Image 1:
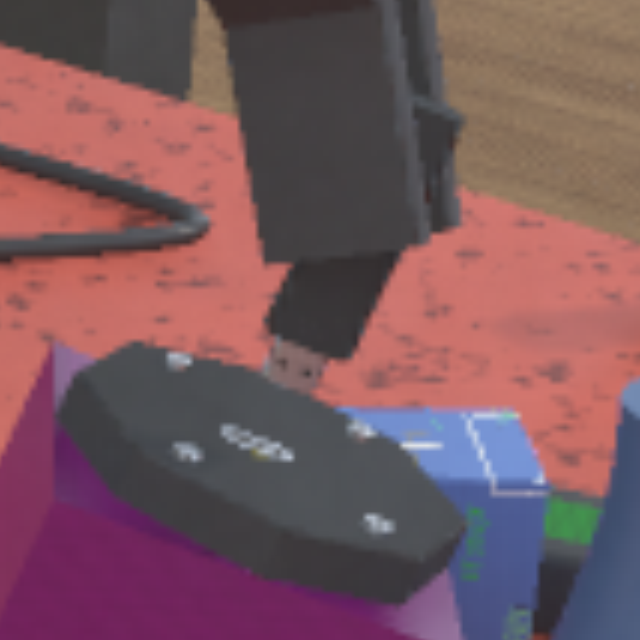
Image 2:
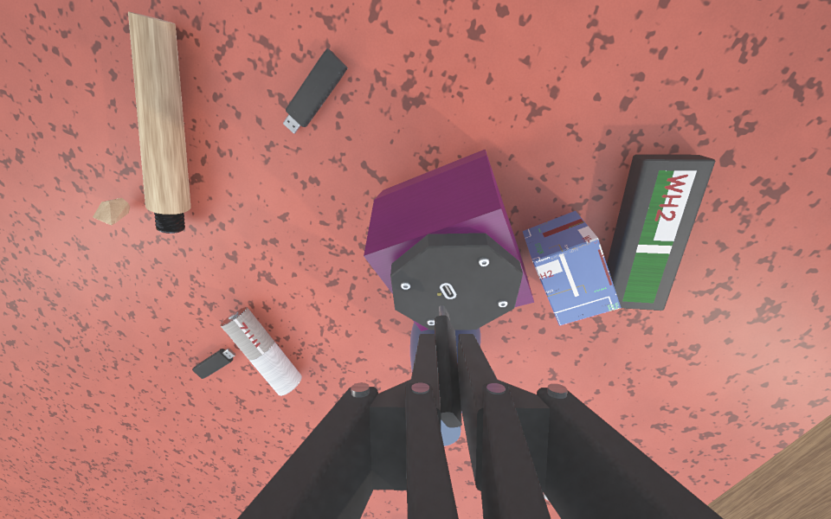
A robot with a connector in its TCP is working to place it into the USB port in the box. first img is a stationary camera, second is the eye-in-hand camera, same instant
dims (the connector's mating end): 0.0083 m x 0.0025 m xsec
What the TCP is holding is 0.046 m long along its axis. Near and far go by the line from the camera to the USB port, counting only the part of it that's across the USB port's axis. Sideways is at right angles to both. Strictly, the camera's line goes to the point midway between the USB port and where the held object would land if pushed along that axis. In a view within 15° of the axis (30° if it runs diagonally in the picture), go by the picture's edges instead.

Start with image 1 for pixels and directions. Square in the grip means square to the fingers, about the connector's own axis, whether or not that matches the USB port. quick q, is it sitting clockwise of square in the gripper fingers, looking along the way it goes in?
no
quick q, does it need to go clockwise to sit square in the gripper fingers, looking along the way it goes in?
yes
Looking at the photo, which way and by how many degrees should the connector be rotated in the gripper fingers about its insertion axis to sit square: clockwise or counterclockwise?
clockwise, 21.1°
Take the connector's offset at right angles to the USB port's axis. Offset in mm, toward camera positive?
2 mm
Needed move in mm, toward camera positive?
-2 mm
